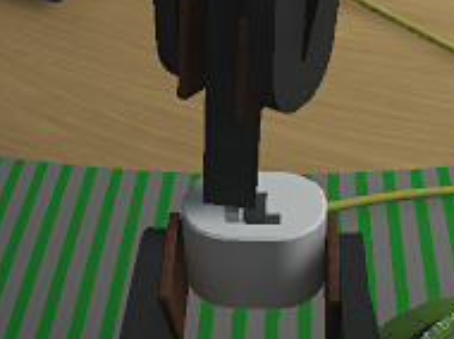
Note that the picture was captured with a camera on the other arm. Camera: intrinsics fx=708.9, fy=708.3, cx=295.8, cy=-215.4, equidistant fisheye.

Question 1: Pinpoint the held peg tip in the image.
(232, 192)

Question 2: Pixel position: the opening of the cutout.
(253, 207)

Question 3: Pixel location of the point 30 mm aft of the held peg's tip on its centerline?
(239, 24)

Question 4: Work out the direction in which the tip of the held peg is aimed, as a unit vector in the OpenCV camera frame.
[-0.06, 1.00, 0.05]

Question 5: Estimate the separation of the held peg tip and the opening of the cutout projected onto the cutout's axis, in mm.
1 mm

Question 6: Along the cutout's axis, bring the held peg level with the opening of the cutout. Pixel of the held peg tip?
(232, 197)

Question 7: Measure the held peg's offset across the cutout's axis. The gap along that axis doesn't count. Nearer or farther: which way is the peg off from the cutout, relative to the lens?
Farther

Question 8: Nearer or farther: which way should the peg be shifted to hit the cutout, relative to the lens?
Nearer

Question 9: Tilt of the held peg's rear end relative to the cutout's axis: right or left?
Right

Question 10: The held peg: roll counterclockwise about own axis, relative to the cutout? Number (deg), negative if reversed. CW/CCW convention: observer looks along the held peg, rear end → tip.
-2

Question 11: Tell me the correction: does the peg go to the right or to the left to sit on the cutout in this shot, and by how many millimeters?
To the right, 3 millimeters

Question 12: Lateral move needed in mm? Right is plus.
3 mm
